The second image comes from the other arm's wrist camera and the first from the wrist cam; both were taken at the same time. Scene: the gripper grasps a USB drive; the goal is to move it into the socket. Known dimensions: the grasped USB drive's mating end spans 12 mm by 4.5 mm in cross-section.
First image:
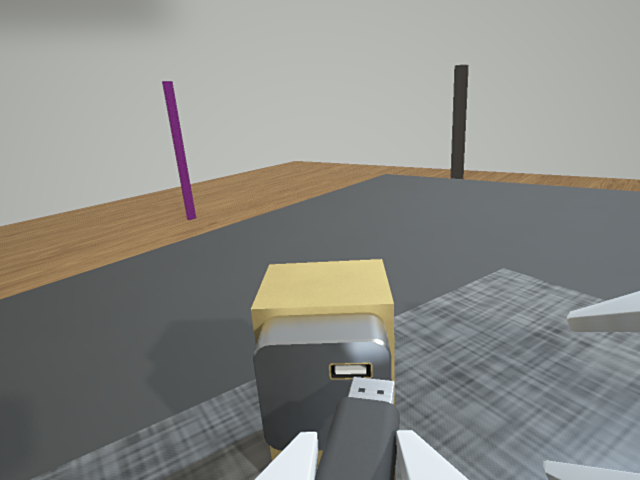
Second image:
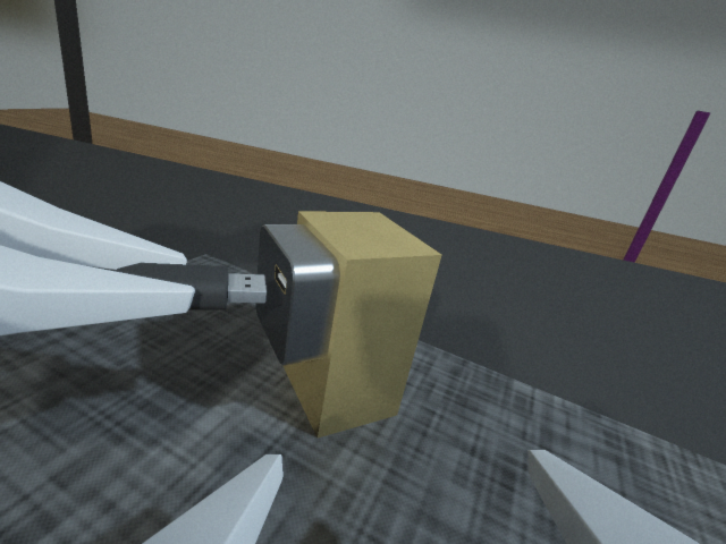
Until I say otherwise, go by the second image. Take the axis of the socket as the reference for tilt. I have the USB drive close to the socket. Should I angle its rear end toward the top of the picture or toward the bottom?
Bottom

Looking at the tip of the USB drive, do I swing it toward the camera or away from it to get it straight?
Away

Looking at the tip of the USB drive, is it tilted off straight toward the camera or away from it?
Toward

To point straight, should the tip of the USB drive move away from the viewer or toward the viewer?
away

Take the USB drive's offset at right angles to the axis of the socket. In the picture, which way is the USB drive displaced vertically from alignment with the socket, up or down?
Down

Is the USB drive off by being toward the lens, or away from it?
Toward the lens, 6 mm.

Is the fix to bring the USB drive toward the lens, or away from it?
Away from the lens, 6 mm.

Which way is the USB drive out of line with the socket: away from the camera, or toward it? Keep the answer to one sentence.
It is out of line toward the camera.
